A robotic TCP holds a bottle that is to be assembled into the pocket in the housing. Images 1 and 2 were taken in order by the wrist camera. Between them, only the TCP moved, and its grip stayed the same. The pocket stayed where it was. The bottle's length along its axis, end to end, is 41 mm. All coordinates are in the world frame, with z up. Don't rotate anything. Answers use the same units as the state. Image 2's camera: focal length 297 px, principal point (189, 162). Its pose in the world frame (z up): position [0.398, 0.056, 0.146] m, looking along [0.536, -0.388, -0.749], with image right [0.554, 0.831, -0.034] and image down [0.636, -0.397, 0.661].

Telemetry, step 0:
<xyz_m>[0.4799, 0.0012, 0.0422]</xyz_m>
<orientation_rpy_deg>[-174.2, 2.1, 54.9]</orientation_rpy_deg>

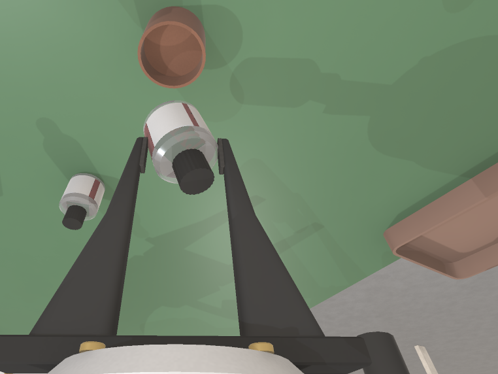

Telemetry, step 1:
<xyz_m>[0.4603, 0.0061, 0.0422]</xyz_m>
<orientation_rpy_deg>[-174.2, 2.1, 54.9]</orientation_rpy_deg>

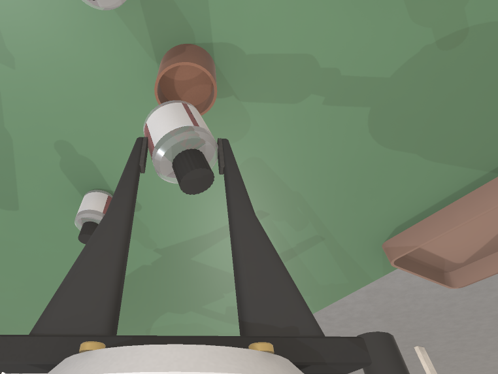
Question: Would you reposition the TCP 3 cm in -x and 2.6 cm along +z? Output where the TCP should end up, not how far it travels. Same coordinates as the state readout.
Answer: [0.4303, 0.0061, 0.0682]
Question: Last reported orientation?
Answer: [-174.2, 2.1, 54.9]
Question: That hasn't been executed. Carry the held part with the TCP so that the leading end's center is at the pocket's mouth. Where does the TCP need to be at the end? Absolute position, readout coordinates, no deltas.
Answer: [0.4600, 0.0132, 0.0180]
